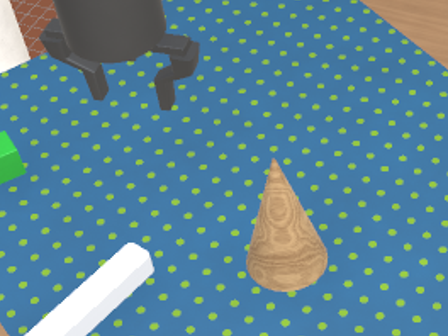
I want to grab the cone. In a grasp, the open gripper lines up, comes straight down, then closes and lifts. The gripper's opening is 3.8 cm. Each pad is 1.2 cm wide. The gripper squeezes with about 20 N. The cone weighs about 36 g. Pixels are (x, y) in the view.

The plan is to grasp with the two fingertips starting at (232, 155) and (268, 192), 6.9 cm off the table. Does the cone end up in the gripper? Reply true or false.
false
